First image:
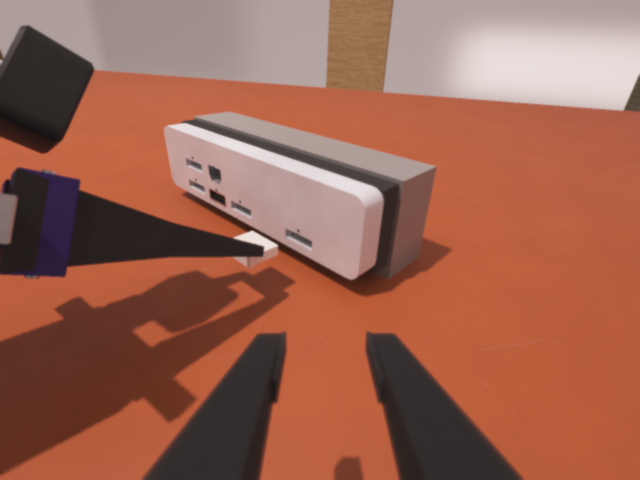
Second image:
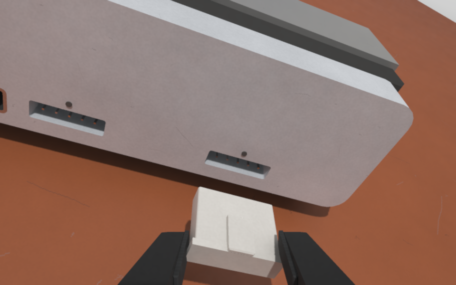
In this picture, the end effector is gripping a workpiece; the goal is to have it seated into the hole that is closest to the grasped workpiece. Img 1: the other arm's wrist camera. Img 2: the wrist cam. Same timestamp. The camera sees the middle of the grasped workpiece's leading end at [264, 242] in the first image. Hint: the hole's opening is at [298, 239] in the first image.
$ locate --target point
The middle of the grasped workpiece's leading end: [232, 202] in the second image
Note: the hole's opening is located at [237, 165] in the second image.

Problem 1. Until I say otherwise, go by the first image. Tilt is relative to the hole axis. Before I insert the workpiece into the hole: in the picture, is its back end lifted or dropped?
Lifted
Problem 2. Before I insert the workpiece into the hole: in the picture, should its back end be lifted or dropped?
Dropped
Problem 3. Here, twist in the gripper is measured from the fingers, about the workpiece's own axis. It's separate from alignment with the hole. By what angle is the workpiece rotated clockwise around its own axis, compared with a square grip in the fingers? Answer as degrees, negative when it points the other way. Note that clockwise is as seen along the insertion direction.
+21
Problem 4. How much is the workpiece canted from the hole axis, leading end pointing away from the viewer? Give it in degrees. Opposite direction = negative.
+2
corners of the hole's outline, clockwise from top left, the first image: [285, 227], [312, 241], [311, 251], [285, 237]
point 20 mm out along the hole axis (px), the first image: [274, 250]
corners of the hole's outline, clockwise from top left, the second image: [209, 150], [271, 167], [263, 179], [204, 163]
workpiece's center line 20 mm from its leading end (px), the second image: [235, 258]
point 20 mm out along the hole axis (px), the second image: [239, 206]
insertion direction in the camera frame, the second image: [0.00, -0.63, 0.78]
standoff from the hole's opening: 23.8 mm
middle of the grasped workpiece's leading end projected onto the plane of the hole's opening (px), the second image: [232, 152]
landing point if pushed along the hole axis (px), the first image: [293, 229]
